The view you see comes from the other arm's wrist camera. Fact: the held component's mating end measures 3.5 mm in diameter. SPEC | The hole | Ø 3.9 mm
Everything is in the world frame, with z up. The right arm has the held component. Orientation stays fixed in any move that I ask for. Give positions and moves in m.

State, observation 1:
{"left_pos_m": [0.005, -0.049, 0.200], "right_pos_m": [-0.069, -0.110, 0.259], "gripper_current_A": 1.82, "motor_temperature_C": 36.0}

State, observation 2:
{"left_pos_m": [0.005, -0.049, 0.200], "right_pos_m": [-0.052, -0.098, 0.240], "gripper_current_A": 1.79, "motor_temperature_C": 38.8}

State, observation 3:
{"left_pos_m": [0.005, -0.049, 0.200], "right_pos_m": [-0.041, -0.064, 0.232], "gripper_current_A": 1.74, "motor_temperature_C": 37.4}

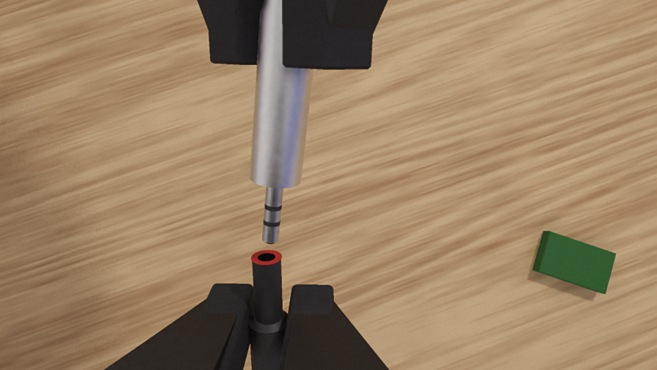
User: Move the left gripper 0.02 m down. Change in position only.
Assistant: [0.000, 0.000, -0.020]
